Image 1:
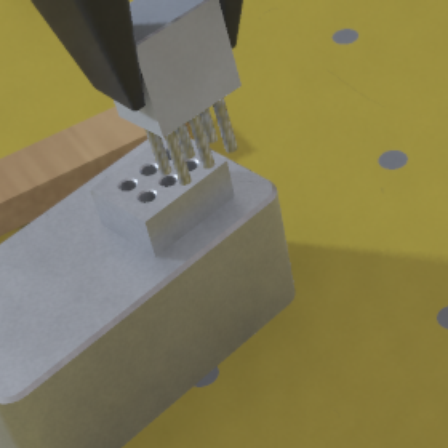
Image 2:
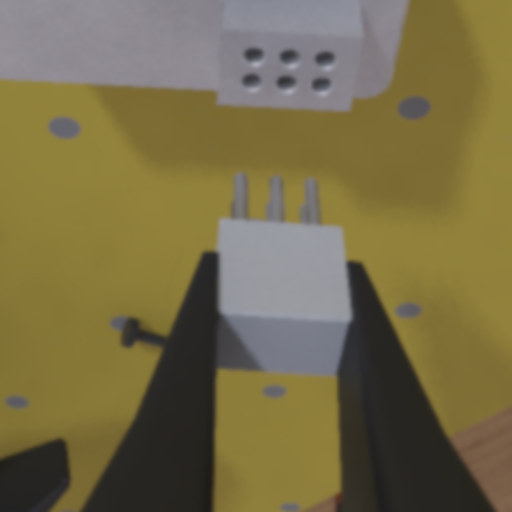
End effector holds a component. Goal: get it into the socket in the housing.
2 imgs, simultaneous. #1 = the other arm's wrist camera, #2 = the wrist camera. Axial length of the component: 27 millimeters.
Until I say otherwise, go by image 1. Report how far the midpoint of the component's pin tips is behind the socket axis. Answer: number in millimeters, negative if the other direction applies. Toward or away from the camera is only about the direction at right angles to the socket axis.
-12
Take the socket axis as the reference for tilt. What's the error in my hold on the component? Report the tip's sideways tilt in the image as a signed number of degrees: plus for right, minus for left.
3°
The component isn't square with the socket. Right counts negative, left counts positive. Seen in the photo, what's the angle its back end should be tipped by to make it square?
-3°
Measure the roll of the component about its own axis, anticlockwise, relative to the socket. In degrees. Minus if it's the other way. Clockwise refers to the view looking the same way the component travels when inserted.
-2
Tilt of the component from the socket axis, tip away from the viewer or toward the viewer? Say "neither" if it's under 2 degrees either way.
Toward
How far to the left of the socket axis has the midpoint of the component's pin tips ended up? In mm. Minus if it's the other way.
-7
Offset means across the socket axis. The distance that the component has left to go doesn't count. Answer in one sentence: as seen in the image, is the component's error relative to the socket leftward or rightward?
Its error is rightward.
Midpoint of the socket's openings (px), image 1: [158, 174]
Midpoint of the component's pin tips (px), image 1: [199, 160]
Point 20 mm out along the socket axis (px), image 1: [132, 79]
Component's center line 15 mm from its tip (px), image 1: [174, 80]
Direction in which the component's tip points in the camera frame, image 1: [0.17, 0.69, 0.70]
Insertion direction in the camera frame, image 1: [0.09, 0.64, 0.76]
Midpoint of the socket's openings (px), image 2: [288, 71]
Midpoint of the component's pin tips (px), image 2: [274, 193]
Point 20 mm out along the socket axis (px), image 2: [291, 178]
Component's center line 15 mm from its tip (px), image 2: [276, 272]
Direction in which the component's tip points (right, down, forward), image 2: [-0.01, -0.58, 0.81]
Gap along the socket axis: 11 mm
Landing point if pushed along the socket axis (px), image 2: [273, 139]
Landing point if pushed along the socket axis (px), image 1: [210, 209]
